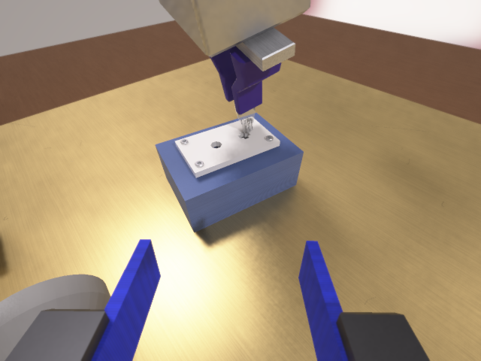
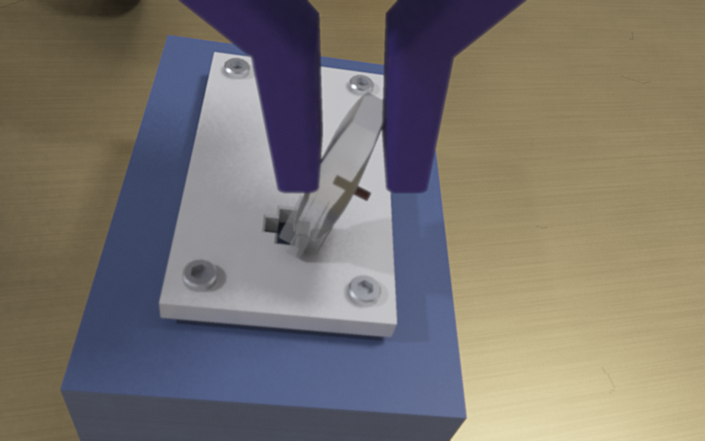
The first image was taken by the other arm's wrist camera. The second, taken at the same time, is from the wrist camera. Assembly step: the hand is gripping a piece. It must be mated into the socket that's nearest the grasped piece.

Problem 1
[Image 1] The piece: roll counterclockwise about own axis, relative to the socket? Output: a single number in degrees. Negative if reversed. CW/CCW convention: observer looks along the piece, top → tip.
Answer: -17
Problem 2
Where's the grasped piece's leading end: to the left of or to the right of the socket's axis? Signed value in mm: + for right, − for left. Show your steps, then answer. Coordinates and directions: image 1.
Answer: Tip at [247, 130], socket at [244, 135]
Gap along the axis ≈ 0.9 mm
Pushed straight in, it lands at [247, 132]
Its miss has a component of 3.4 px right
Scale that way ≈ 1.35 px/mm
Offset = 3.4 / 1.35 = 2.5 mm
So: 2.5
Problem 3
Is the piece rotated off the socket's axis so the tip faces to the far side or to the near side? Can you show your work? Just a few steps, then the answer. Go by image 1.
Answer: Tip at [247, 130]
10 mm back along its center line: [246, 117]
If it were straight, that would be at [247, 119]
The difference has a component of 1.4 px to the far side
At about 0.75 px/mm, that's 1.4 / 0.75 = 1.9 mm
Its top leans asin(1.9 / 10) = 11° that way, so its tip points to the near side
So: near side
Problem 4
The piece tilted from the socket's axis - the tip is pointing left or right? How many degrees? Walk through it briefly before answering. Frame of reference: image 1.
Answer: Tip at [247, 130]
10 mm back along its center line: [246, 117]
If it were straight, that would be at [247, 119]
The difference has a component of 1.7 px left
At about 1.39 px/mm, that's 1.7 / 1.39 = 1.2 mm
Its top leans asin(1.2 / 10) = 7° that way, so its tip points right
So: 7° right
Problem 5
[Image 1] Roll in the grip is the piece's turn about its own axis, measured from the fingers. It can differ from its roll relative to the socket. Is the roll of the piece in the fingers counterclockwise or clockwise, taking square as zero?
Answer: clockwise
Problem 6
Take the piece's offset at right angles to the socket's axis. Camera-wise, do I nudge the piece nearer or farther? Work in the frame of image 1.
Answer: nearer
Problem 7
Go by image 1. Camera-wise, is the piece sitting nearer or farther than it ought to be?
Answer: farther
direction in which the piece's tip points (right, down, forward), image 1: [0.13, 0.80, 0.58]
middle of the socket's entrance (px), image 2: [288, 225]
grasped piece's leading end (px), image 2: [299, 242]
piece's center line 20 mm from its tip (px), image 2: [341, 166]
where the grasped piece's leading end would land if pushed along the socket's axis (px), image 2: [298, 245]
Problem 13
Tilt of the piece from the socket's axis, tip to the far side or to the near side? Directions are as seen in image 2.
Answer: near side
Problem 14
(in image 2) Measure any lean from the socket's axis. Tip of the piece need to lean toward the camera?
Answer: No
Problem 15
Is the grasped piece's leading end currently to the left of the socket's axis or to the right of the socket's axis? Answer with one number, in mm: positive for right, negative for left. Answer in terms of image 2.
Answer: 2.4
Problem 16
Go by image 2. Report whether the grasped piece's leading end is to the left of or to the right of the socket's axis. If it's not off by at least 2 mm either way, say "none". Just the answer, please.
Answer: right
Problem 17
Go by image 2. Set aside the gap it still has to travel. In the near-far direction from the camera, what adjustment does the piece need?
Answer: Move it farther from the camera.
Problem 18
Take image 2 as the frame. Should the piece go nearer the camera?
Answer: No
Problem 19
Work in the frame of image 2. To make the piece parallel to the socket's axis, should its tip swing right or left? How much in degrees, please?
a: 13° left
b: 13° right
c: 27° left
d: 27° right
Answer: b
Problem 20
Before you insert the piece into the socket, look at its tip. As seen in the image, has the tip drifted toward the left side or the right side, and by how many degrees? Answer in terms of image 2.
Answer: The left side, 13 degrees
